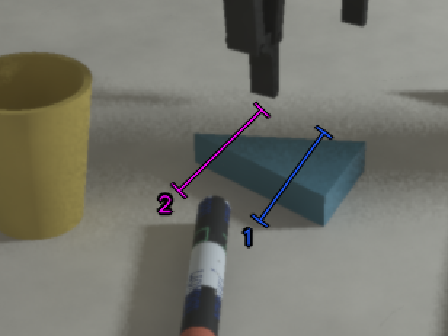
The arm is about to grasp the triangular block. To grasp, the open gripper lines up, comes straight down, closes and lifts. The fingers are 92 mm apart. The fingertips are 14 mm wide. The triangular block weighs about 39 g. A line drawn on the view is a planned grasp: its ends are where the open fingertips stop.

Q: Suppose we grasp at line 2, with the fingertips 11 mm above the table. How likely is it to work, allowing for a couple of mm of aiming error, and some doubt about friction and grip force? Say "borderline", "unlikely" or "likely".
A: likely
